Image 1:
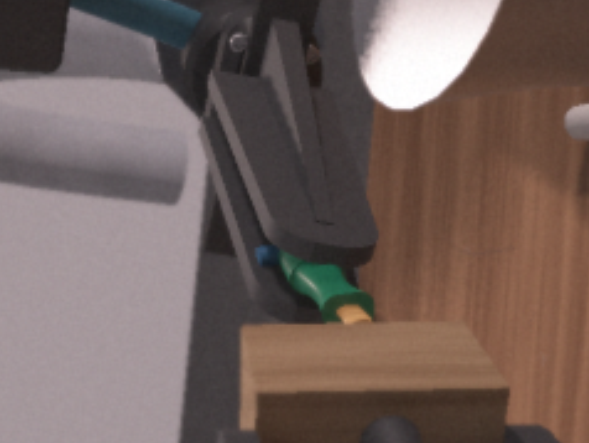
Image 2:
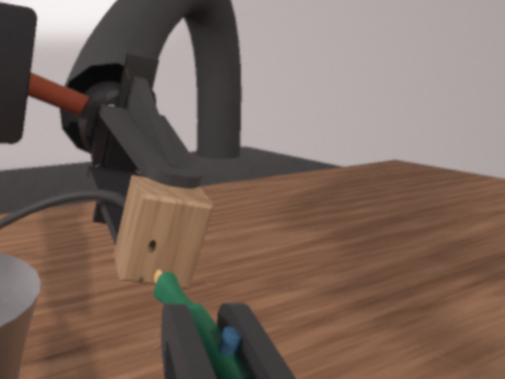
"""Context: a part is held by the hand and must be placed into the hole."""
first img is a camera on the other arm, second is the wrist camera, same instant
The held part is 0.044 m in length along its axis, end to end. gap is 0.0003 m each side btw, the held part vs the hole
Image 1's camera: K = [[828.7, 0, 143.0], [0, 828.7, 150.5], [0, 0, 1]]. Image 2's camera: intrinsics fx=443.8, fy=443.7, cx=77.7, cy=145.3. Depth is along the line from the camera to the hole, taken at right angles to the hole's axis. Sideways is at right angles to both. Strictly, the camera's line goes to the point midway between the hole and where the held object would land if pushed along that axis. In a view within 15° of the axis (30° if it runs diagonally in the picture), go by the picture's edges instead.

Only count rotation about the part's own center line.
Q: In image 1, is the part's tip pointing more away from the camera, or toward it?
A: Toward

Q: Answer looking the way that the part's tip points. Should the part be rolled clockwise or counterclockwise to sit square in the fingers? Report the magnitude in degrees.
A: Counterclockwise, 15°

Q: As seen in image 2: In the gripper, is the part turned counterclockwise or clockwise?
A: Clockwise

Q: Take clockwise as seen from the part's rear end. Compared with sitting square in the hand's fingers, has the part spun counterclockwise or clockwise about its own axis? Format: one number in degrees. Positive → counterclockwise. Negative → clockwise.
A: -15

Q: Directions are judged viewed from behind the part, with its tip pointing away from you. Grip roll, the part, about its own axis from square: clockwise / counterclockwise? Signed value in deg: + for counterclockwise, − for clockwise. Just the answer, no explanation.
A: -15
